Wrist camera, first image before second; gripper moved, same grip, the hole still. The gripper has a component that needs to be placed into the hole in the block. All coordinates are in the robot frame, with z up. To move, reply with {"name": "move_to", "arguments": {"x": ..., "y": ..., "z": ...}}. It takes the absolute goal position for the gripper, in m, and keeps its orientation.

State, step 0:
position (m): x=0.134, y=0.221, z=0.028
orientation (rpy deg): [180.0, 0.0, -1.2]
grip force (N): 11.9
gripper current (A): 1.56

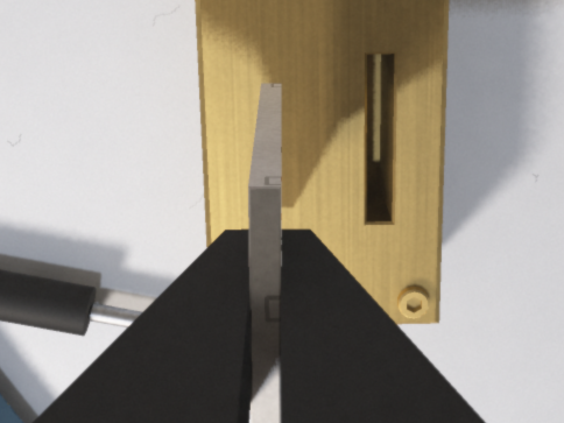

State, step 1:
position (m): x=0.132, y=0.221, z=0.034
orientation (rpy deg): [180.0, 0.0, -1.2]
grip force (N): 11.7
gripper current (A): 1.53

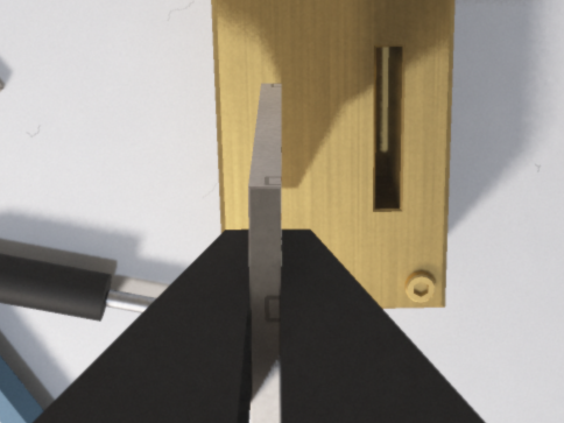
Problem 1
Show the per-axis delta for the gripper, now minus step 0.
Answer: x=-0.002, y=0.000, z=0.006
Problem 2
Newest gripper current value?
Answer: 1.53 A
